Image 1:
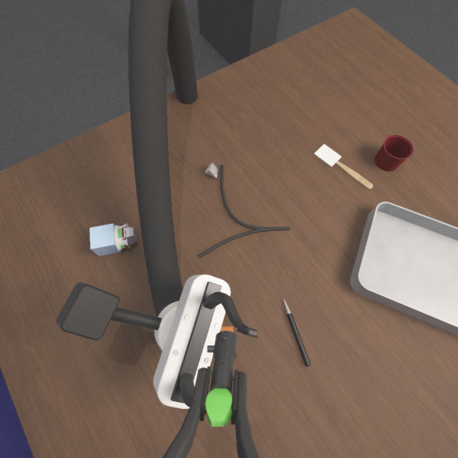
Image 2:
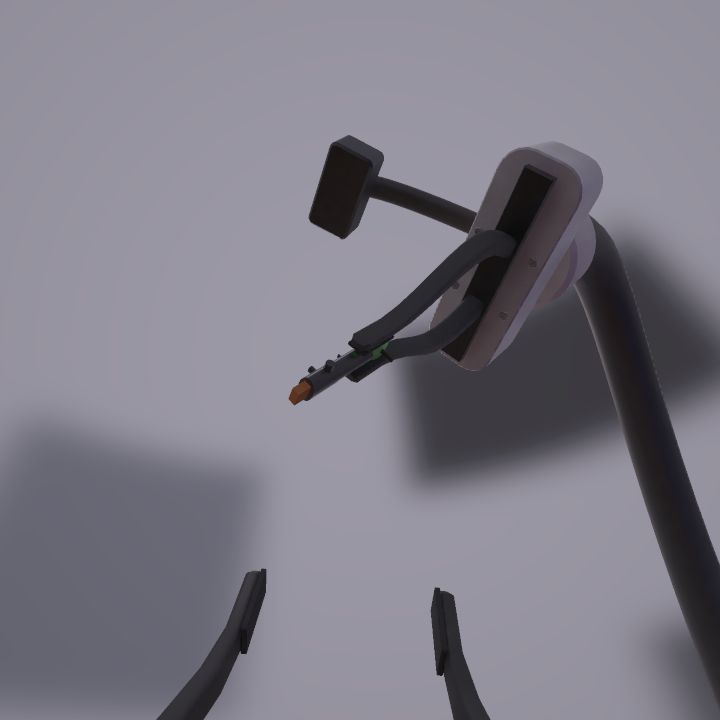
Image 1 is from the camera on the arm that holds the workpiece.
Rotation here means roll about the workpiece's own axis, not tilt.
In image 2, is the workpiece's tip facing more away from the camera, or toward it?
Toward
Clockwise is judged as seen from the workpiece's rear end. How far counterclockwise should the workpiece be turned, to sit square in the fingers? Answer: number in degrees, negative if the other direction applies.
-8
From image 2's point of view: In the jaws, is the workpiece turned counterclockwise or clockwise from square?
Clockwise
